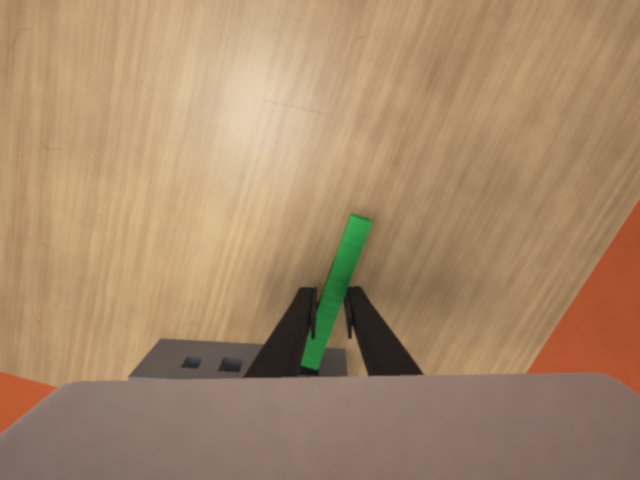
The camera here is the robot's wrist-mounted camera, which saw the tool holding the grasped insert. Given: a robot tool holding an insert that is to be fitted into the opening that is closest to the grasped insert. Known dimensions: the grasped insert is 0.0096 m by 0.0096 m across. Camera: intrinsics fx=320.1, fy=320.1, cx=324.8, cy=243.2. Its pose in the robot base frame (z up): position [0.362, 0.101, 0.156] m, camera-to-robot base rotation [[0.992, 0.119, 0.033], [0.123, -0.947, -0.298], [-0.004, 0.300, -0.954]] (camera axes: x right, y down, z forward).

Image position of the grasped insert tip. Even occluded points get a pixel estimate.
(307, 362)
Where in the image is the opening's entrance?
(309, 368)
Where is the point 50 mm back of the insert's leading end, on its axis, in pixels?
(341, 271)
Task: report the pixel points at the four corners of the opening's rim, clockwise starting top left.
(300, 361), (318, 362), (318, 375), (298, 374)
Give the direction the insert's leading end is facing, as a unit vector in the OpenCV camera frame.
[-0.32, 0.92, 0.21]
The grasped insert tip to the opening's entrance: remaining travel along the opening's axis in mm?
6.1 mm
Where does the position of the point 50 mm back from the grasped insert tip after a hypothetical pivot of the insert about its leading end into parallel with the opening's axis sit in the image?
(312, 269)
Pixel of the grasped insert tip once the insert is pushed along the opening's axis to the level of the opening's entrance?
(307, 372)
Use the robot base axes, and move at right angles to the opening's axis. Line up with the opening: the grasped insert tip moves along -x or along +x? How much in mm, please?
+x, 0.7 mm
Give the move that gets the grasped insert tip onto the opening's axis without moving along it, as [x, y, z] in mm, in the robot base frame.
[0.7, 0.0, -3.1]
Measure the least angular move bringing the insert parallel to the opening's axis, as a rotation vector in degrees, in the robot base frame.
[4, 0, 15]
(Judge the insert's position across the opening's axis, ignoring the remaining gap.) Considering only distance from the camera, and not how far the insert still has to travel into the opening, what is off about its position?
It is too close to the camera
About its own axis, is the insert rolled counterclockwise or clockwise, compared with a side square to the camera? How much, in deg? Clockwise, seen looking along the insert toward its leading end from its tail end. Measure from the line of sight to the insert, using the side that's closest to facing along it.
counterclockwise, 8 degrees
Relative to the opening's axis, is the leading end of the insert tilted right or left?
left
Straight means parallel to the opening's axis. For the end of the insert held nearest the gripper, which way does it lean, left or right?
right
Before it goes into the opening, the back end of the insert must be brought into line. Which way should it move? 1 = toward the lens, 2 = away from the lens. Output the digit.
1
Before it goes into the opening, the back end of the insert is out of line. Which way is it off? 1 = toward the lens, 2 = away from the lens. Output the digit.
2
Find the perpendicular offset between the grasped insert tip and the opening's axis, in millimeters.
3.2 mm
